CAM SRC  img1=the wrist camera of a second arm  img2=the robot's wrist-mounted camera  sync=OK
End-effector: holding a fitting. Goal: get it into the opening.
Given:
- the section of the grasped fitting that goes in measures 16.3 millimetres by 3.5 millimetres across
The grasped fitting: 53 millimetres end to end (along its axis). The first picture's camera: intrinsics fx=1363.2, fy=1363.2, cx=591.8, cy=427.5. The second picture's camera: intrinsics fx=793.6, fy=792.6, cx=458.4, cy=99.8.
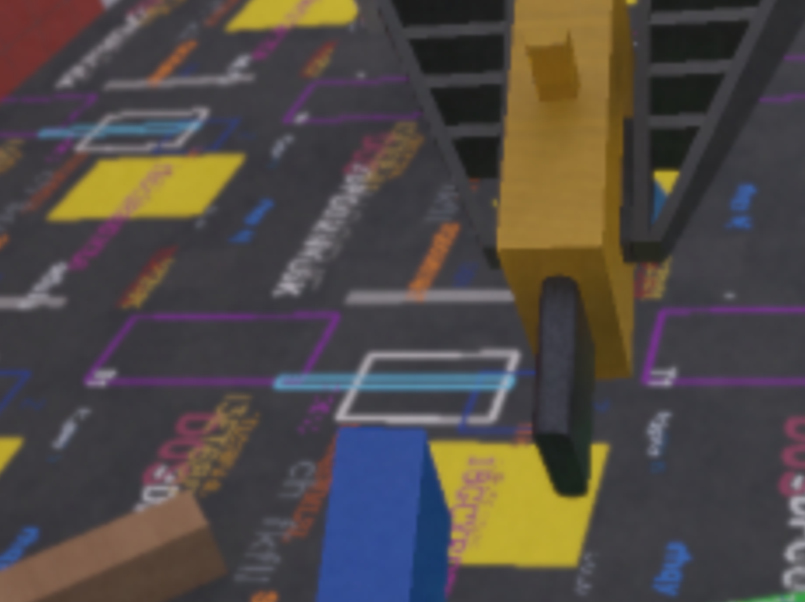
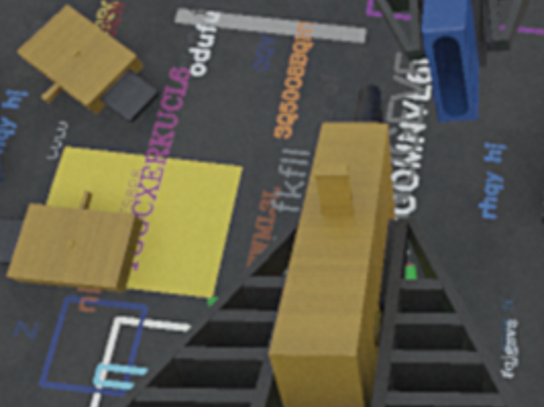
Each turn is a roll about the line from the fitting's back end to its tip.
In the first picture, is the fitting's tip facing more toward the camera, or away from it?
Toward
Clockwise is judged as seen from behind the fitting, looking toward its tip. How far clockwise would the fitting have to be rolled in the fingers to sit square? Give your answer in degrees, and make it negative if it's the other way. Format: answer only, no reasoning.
0
